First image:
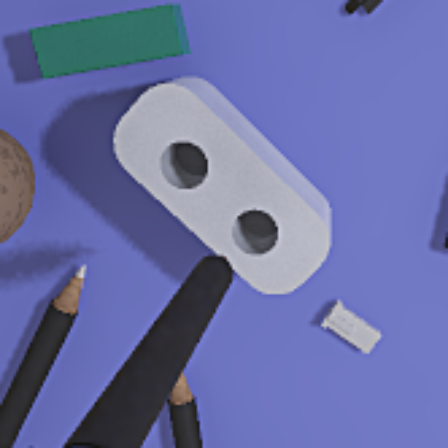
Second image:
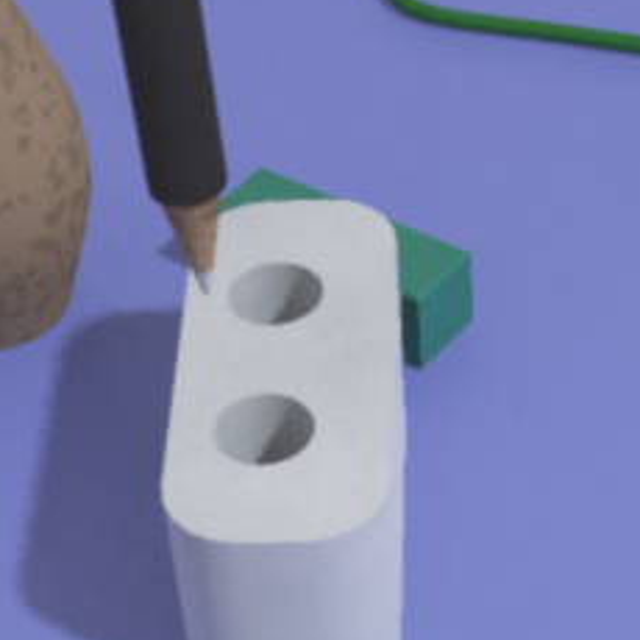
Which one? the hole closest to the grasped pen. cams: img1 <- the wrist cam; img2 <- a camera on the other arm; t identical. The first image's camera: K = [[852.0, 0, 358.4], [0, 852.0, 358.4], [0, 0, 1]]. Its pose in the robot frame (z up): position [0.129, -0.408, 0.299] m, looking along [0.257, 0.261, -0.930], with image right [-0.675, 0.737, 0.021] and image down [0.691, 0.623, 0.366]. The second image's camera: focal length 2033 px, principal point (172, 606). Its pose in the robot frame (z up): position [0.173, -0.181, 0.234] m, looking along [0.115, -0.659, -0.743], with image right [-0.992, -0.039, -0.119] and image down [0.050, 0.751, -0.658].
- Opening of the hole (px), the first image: (255, 232)
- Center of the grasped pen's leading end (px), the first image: (225, 256)
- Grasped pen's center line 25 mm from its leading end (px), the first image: (209, 281)
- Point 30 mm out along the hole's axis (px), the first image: (245, 257)
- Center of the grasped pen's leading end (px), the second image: (206, 293)
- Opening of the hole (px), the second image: (263, 429)
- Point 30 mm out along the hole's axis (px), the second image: (243, 260)
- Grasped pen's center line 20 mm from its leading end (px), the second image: (185, 168)
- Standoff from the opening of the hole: 22.0 mm
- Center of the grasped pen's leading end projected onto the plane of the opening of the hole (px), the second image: (223, 413)
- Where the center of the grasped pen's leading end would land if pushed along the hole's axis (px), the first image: (234, 238)
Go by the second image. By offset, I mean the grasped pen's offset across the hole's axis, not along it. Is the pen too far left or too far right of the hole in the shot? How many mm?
Left, 5.4 mm
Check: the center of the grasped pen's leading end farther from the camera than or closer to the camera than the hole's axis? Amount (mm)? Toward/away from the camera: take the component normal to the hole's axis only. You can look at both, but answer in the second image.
4.2 mm farther
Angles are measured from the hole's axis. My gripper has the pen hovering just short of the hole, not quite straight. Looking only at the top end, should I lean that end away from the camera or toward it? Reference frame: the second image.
Toward the camera.
